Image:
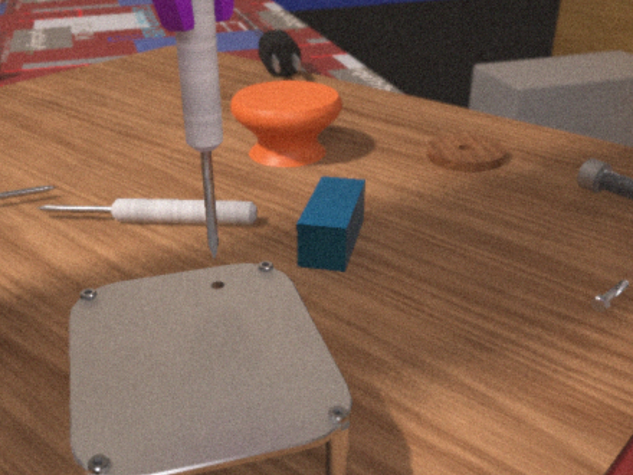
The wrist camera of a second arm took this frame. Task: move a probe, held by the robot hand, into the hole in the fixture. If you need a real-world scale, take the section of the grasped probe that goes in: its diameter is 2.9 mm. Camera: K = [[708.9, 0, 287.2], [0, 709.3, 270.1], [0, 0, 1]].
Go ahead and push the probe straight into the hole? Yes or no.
Yes. It's lined up and straight, so push it straight in.
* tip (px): [214, 258]
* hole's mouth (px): [217, 285]
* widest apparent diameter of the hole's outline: 14 px
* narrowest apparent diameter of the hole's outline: 8 px
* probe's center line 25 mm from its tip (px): [207, 171]
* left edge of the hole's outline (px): [210, 285]
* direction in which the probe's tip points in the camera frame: [0.02, 0.86, 0.51]
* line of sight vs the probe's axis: 60.5°
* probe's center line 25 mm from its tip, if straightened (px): [207, 171]
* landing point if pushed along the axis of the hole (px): [216, 284]
